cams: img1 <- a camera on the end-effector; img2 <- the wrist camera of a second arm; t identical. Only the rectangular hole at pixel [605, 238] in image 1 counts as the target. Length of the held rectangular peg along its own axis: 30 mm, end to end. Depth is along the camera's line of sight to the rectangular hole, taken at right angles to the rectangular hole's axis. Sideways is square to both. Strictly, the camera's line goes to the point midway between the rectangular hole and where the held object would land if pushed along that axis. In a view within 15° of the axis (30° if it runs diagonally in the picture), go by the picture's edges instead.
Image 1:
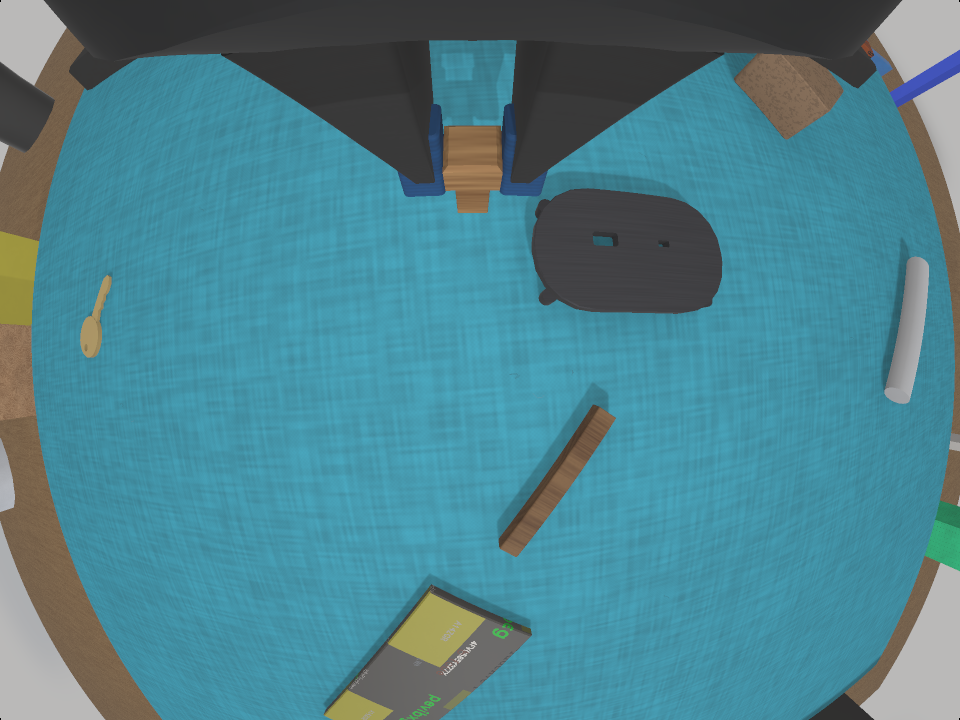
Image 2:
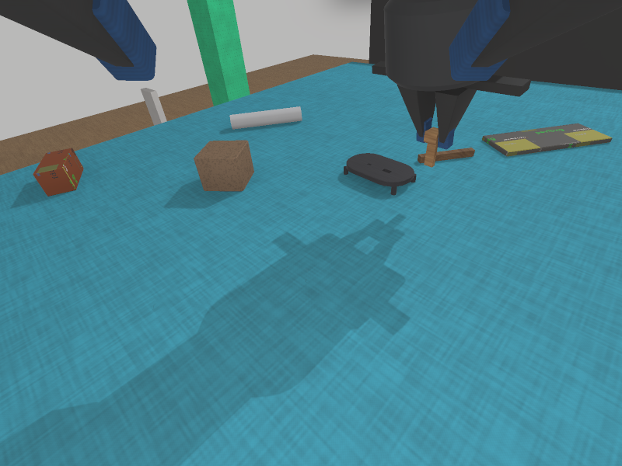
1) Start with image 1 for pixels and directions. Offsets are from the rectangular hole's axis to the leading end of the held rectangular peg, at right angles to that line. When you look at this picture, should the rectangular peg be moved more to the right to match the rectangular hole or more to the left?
right
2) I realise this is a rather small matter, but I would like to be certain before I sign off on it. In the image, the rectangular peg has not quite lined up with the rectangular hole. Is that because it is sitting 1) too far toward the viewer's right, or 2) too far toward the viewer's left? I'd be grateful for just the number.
2
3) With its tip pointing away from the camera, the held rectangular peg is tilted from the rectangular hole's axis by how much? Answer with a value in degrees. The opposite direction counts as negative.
0
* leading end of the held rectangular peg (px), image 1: (472, 207)
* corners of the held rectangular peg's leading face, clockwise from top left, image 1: (457, 200), (487, 200), (487, 213), (457, 213)
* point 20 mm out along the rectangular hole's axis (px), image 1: (629, 217)
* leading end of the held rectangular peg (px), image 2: (429, 165)
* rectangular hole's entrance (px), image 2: (386, 170)
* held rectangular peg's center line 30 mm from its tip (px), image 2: (435, 130)
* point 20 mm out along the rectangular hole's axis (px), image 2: (388, 151)
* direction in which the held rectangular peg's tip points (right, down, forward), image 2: [0.07, 0.78, 0.62]
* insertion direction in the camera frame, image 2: [0.07, 0.78, 0.62]
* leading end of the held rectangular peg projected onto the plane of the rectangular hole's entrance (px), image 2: (425, 186)
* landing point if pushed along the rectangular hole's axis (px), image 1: (472, 231)
